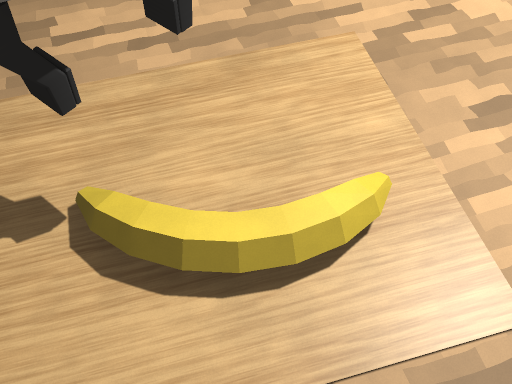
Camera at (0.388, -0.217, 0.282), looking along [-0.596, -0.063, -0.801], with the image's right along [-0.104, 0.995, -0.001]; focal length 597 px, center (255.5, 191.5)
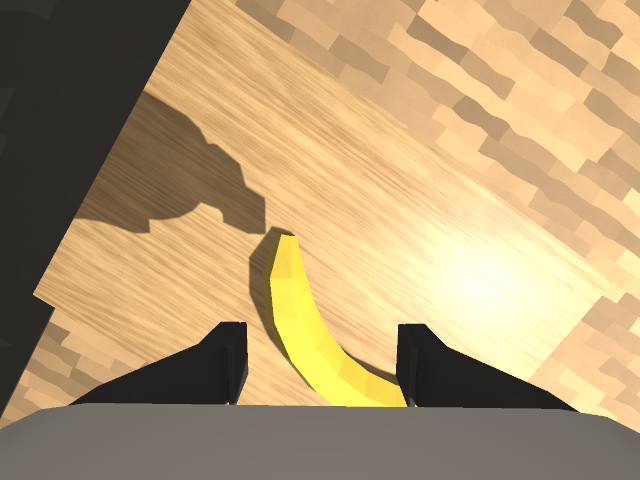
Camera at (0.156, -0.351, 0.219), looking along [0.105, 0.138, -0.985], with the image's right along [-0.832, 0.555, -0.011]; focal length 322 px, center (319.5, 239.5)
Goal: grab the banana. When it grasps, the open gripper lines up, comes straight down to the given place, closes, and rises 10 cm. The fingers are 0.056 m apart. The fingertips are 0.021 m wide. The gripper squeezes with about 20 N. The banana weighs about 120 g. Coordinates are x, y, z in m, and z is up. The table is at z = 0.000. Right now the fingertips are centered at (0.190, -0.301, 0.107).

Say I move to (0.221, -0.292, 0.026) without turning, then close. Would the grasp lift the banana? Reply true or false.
false

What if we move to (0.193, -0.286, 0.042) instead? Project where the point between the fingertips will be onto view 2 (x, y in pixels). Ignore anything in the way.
(332, 313)

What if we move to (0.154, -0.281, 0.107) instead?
(431, 340)
